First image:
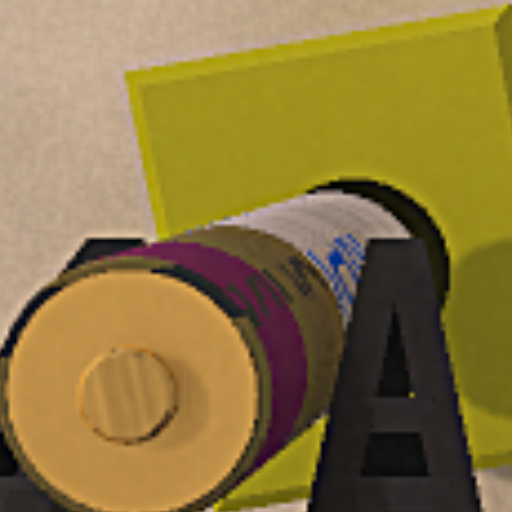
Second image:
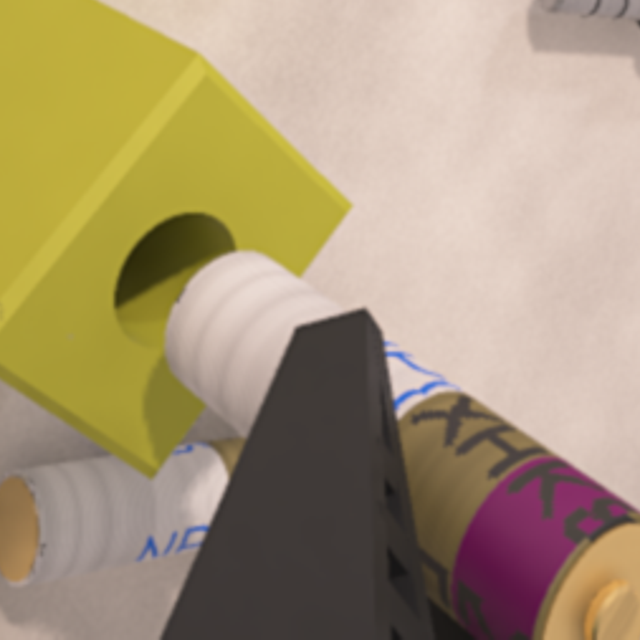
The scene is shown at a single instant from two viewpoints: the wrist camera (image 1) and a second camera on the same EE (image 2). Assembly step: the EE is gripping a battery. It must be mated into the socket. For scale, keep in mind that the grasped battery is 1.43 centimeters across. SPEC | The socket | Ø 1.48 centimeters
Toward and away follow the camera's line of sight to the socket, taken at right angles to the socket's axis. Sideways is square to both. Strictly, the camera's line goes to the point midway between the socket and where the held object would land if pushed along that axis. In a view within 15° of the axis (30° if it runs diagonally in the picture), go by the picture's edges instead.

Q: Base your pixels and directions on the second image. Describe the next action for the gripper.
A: It's lined up and straight, so push it straight in.
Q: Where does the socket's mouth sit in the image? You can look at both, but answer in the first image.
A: (356, 271)
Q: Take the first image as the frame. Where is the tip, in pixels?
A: (331, 286)
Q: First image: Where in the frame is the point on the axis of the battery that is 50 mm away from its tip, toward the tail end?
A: (132, 393)
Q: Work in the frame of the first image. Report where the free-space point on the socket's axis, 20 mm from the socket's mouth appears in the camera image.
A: (298, 301)
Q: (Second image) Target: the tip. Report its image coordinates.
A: (225, 319)
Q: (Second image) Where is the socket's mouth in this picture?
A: (177, 280)
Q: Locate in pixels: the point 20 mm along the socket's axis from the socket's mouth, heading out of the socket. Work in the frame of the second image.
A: (289, 365)
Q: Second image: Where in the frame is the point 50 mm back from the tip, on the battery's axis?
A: (604, 610)
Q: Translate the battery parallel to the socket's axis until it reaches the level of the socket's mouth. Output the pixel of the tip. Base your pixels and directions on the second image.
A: (176, 281)
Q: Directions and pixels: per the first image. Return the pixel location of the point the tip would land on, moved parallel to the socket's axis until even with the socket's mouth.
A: (356, 273)
